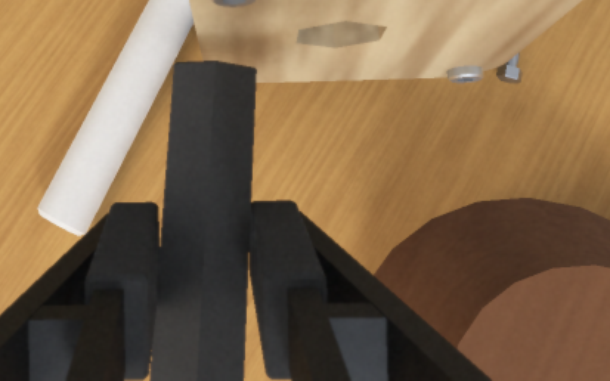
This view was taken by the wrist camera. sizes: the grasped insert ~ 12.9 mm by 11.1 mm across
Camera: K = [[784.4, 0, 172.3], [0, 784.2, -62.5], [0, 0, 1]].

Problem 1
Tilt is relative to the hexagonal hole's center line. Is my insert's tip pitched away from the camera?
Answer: No.

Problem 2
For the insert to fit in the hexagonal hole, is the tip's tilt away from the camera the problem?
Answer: No

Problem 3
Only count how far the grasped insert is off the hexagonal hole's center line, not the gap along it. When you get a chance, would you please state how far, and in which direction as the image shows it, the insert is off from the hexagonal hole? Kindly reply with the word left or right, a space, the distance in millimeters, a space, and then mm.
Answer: left 17.5 mm

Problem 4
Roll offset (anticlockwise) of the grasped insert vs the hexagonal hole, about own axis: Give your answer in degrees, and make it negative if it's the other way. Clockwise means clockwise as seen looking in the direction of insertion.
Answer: -3

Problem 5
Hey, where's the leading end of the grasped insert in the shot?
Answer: (215, 68)

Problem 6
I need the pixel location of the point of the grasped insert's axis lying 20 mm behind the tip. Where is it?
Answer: (206, 222)

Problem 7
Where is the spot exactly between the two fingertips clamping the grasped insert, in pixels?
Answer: (204, 241)

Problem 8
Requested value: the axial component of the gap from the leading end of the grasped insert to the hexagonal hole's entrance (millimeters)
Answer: 4.3 mm

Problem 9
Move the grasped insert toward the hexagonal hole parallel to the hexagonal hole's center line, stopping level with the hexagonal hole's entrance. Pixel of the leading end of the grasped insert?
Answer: (214, 38)

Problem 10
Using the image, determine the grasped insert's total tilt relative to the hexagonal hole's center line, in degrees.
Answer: 6°
